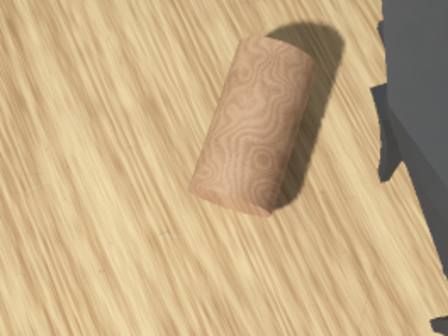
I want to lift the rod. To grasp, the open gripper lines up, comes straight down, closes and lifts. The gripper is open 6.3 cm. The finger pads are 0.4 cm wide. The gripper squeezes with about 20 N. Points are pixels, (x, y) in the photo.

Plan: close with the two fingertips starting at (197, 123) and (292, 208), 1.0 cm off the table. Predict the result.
It's held firmly, and lifts cleanly.
